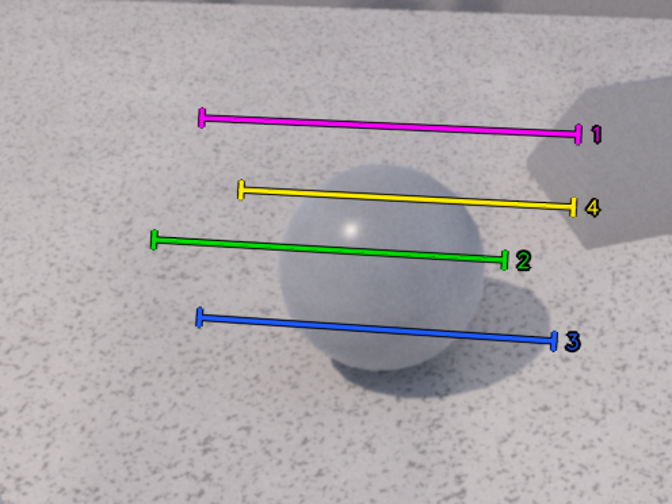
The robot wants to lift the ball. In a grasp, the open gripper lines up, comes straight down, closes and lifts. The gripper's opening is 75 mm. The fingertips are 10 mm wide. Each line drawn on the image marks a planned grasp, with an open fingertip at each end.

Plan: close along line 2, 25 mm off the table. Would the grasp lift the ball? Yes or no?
Yes
